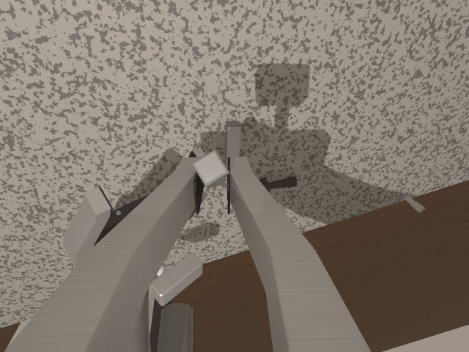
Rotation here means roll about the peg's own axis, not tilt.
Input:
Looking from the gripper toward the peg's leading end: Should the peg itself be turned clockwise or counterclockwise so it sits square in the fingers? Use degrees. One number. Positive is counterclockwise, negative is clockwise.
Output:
-31
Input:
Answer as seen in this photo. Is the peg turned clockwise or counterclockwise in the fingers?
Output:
counterclockwise
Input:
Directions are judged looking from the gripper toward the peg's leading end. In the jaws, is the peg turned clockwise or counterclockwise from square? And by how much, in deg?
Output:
counterclockwise, 31 degrees
